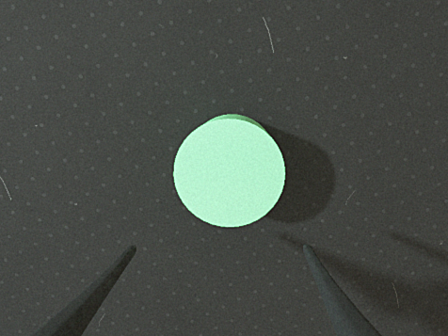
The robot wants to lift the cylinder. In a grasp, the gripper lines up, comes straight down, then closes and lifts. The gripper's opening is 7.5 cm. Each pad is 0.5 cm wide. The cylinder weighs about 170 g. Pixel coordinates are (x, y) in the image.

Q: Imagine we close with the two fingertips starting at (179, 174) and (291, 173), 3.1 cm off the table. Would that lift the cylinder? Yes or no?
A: Yes
